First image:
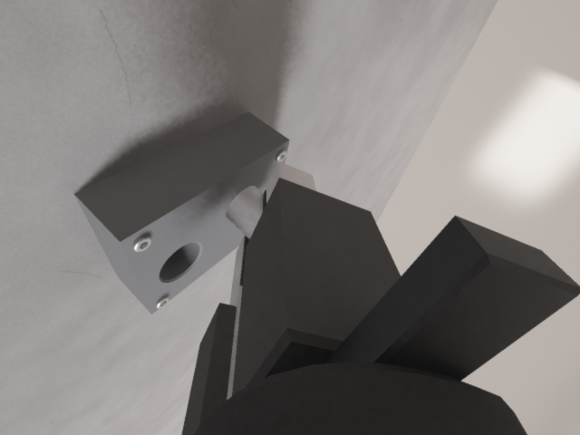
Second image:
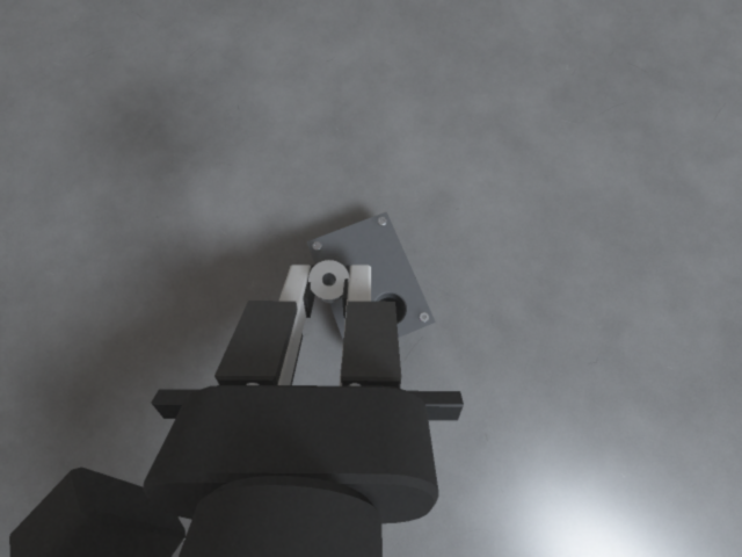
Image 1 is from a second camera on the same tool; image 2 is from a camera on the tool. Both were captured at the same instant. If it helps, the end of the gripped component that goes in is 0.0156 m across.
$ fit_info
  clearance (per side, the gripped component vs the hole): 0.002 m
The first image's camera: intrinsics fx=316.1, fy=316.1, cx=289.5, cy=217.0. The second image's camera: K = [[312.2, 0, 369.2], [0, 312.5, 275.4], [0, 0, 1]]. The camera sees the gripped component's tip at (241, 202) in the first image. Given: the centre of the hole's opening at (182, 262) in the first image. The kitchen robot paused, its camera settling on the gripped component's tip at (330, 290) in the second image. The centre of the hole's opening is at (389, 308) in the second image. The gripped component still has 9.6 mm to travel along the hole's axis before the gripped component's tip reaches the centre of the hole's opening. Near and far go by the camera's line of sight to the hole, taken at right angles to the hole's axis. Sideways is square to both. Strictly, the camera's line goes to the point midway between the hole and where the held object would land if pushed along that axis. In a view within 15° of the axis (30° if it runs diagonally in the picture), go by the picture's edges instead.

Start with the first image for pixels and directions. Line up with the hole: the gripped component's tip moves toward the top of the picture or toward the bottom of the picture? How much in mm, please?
31.9 mm down
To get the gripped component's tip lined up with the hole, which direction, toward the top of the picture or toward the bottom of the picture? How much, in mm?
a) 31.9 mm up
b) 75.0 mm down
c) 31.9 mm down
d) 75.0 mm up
c
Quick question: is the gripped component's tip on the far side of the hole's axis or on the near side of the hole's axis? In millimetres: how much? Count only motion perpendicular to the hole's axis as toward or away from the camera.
17.7 mm to the near side
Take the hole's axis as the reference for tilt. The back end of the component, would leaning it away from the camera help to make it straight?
No
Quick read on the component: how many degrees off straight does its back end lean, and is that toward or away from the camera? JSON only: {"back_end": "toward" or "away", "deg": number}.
{"back_end": "away", "deg": 6.1}
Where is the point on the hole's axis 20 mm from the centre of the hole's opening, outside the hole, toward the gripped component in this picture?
(215, 295)
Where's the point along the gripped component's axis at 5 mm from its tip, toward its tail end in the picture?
(251, 211)
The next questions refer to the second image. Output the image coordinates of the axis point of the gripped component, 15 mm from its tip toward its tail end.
(329, 284)
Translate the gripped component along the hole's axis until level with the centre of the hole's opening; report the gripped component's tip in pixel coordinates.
(332, 292)
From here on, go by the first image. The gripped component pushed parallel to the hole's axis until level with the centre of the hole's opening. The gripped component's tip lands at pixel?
(223, 187)
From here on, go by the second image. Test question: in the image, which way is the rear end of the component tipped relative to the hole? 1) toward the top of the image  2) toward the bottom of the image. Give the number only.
1
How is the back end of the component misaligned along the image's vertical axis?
Tilted up
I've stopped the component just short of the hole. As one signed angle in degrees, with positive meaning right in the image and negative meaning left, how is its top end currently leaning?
5.9°
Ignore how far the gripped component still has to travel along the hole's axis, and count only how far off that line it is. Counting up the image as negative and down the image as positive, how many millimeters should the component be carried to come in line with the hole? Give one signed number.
+9.7 mm
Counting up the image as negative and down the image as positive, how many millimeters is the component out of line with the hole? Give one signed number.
-9.7 mm
